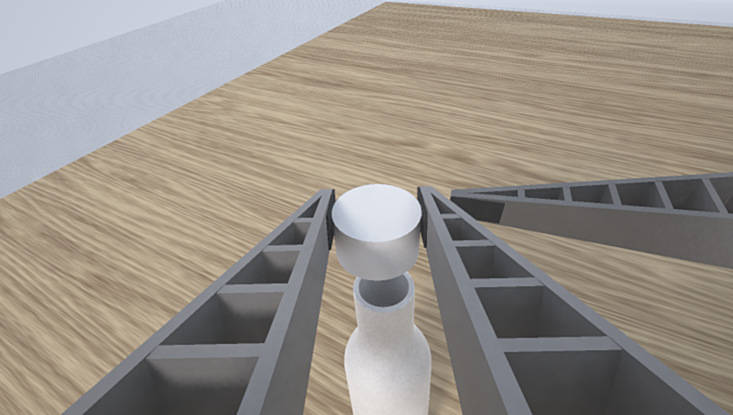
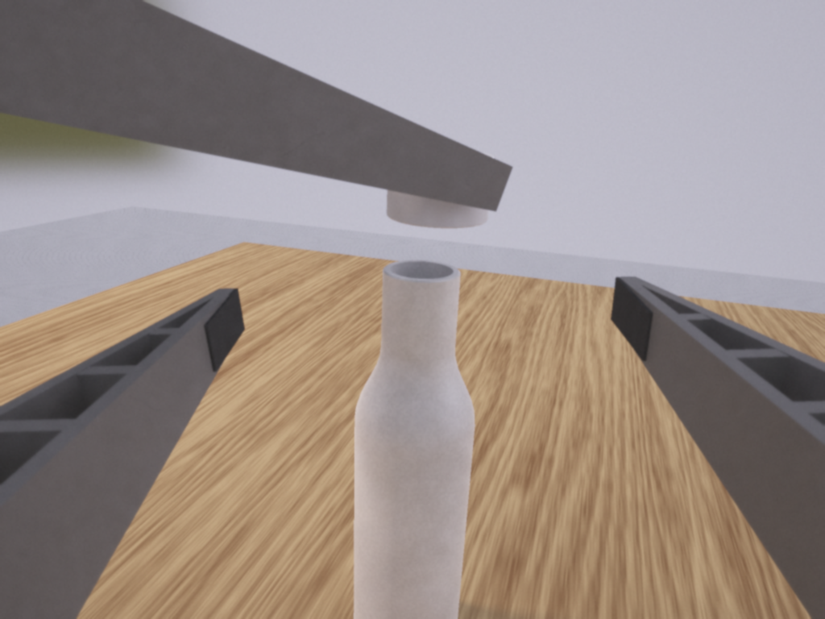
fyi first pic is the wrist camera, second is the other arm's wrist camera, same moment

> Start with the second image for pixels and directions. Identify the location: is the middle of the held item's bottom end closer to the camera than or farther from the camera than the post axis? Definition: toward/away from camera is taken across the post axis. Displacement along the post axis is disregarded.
Farther
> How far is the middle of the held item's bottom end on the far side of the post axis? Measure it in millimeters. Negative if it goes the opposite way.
2.0
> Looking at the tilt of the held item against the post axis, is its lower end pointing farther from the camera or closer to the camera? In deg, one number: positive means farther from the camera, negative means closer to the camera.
1
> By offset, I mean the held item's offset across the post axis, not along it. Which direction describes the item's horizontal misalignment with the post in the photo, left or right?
Right
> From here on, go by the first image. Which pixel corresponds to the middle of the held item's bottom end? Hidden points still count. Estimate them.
x=377, y=249
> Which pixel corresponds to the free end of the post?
x=383, y=286
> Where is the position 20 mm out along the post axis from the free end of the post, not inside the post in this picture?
x=381, y=237
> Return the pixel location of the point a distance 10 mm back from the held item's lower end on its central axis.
x=376, y=223
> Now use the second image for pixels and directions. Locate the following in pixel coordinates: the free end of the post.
x=421, y=269
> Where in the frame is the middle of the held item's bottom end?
x=436, y=217
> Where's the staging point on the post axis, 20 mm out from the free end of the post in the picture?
x=425, y=184
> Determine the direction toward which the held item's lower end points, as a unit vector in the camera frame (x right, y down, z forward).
[-0.04, 0.93, 0.36]
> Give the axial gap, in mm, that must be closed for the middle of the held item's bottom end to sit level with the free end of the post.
12.3 mm
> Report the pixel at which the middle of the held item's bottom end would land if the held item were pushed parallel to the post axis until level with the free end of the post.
x=434, y=268
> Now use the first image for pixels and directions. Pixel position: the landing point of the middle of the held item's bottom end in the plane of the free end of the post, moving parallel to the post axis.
x=379, y=277
